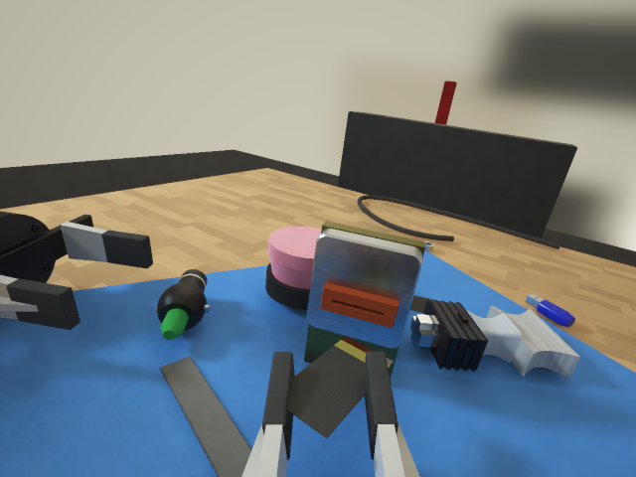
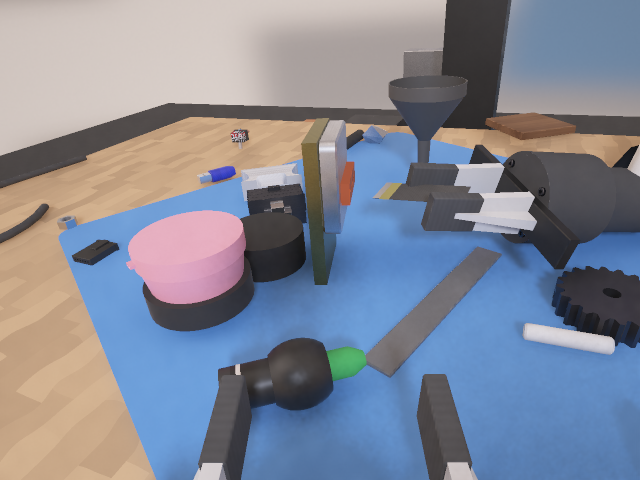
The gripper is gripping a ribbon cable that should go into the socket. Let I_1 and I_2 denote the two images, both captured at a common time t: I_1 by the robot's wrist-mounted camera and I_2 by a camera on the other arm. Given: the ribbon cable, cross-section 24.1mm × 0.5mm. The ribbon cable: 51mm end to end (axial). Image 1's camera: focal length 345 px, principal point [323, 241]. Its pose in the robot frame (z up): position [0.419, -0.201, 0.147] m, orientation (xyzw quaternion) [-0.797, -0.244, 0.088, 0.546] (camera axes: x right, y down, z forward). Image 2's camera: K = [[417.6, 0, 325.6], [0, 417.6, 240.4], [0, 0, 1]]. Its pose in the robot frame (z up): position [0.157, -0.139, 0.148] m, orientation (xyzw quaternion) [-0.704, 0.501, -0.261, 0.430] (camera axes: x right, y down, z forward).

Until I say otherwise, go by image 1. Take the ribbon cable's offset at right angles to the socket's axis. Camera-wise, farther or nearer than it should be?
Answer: Farther

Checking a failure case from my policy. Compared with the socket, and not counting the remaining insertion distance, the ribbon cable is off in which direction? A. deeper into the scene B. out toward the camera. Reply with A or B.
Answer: A

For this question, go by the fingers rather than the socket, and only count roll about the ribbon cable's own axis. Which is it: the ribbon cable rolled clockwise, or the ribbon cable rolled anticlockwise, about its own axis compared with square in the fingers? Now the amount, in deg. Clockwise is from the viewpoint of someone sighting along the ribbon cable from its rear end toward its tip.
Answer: Clockwise, 12°

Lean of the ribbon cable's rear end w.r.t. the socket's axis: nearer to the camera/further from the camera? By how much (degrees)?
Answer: Nearer, 4°

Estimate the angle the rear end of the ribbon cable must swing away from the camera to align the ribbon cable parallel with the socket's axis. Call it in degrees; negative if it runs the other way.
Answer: +4

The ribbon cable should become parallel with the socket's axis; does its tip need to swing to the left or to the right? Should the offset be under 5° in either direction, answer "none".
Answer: Left

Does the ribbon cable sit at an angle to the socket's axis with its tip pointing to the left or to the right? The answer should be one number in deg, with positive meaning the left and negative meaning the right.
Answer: -20

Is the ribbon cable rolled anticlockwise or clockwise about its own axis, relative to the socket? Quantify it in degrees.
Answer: 0°
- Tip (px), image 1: [368, 348]
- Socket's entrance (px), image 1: [357, 307]
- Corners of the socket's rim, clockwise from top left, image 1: [332, 299], [384, 313], [383, 315], [332, 302]
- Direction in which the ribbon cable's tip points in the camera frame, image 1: [0.56, -0.18, 0.81]
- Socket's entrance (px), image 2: [352, 182]
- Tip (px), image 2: [380, 190]
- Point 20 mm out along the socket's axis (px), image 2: [386, 182]
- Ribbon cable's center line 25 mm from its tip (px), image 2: [420, 192]
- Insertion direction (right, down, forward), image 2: [-0.99, -0.01, 0.15]
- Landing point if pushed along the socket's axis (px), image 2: [354, 190]
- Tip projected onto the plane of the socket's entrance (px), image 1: [373, 328]

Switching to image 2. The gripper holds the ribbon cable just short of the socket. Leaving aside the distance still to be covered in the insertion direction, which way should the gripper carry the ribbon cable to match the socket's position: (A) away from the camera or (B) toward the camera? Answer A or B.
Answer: B

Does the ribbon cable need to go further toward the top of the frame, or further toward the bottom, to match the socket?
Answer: Further toward the top

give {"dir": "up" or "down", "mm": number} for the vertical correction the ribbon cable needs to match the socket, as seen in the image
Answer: {"dir": "up", "mm": 4.8}
